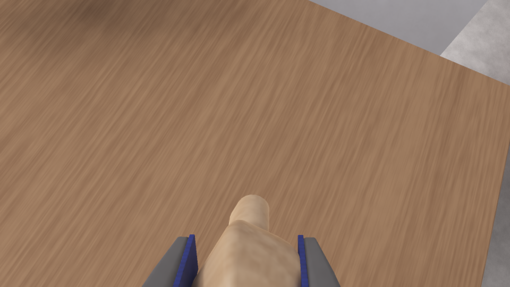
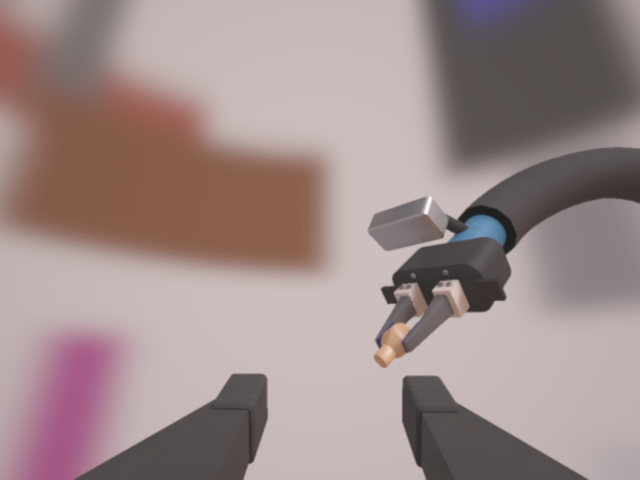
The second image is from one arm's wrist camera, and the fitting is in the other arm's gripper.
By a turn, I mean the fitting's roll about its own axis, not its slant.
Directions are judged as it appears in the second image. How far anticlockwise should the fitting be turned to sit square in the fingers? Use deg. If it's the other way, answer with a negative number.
-30
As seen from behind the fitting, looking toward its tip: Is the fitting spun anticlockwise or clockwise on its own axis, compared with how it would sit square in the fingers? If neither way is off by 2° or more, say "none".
Clockwise
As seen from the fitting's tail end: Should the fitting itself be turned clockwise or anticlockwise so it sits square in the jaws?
Anticlockwise
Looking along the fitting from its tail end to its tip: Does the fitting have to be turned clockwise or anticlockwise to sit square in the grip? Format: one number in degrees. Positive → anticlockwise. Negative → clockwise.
+30
